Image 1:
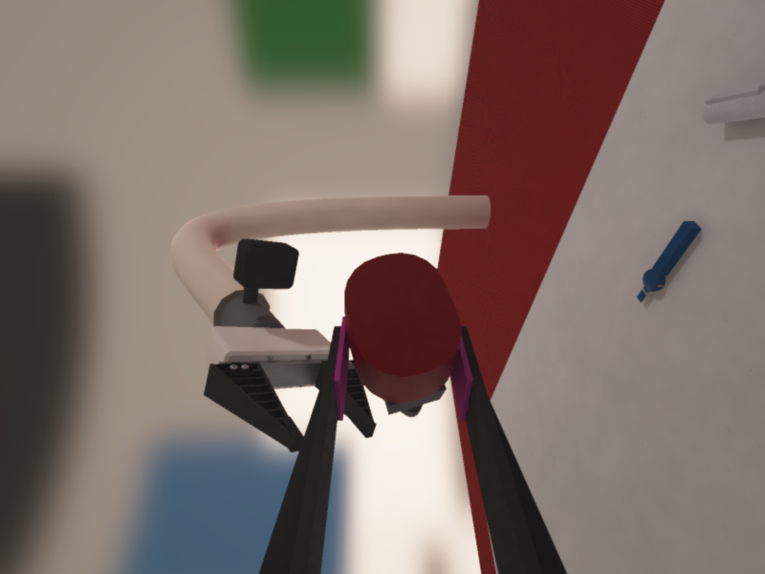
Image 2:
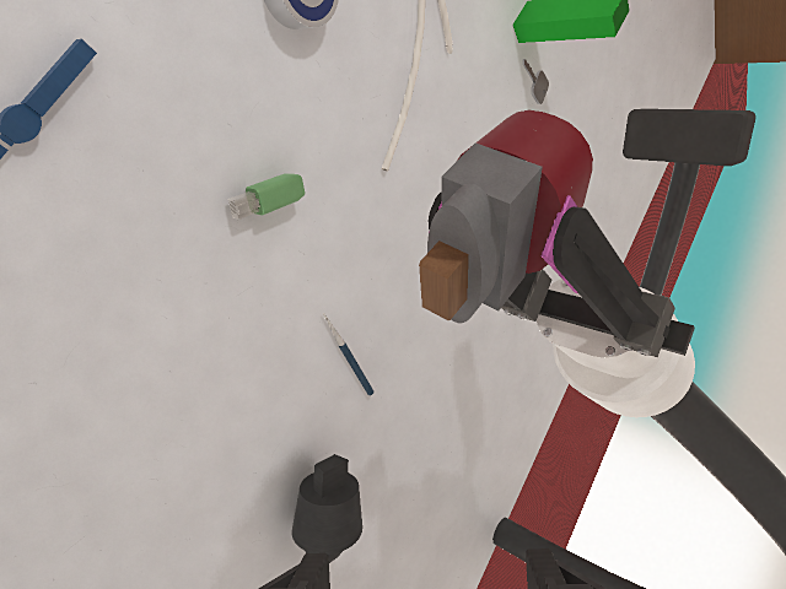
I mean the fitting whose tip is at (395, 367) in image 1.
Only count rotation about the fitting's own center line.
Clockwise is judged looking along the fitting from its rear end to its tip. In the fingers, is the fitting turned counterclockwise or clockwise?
Counterclockwise
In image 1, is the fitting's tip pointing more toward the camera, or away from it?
Away
